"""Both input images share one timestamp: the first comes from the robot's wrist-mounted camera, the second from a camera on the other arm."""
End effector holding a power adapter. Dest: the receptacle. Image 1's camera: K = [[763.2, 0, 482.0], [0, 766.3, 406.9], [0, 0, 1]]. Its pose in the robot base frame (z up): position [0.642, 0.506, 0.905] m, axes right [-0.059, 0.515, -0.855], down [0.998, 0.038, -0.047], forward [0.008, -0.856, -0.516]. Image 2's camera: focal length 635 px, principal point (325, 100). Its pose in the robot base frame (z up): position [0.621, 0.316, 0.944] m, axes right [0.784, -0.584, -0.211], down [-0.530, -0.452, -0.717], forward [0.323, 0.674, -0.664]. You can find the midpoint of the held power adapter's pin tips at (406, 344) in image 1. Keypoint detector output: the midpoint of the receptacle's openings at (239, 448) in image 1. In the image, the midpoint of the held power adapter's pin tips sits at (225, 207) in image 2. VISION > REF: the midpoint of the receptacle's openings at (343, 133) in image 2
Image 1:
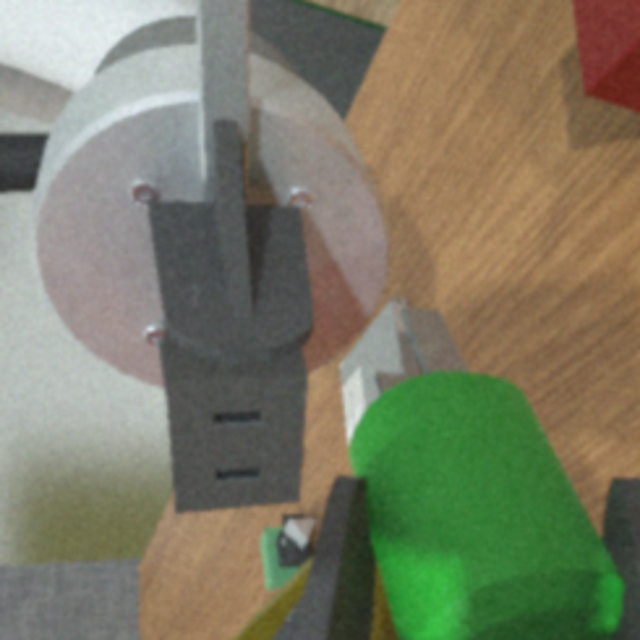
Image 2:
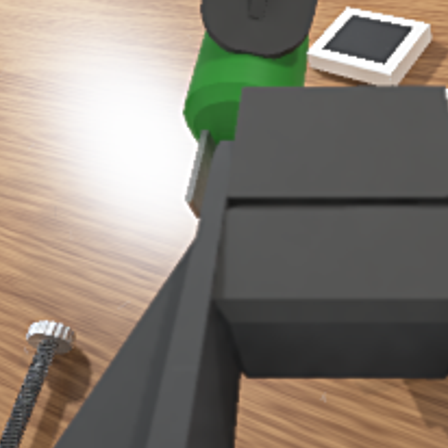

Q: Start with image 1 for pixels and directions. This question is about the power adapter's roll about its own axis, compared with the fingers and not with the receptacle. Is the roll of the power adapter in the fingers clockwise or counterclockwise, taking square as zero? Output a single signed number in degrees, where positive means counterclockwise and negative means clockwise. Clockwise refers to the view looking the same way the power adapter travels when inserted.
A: -23

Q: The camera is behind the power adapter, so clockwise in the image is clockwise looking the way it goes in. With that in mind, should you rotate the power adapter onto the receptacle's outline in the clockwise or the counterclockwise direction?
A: Rotate it in the counterclockwise direction.

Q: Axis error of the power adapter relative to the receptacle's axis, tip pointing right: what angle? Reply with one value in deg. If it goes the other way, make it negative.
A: 0

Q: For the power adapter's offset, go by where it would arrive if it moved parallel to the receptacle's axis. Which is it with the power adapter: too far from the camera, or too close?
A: Too close to the camera, 15.5 mm.

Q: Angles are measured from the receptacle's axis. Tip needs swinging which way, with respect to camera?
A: Away from the camera.

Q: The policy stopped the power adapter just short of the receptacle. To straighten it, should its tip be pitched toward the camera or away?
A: Its tip should be pitched away from the camera.

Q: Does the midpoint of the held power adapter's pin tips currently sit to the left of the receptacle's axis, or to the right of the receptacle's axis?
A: right

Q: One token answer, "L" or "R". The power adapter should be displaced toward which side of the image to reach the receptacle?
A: L
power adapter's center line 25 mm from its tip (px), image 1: (451, 460)
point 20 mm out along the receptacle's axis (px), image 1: (250, 541)
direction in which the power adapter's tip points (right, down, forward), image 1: [-0.31, -0.67, 0.67]
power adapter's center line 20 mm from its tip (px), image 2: (241, 127)
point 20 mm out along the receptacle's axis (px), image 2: (342, 46)
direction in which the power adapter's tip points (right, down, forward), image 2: [-0.05, 0.72, -0.69]
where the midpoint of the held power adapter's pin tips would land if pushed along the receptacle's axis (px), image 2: (223, 220)
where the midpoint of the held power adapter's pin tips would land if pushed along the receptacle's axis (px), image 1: (402, 334)

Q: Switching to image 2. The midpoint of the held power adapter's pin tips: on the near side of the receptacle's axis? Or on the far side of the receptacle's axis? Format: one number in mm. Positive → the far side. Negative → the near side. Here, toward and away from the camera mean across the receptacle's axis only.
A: 27.3

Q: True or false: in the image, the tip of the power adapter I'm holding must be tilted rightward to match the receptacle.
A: True

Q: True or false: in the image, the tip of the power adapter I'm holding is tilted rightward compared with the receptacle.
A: False
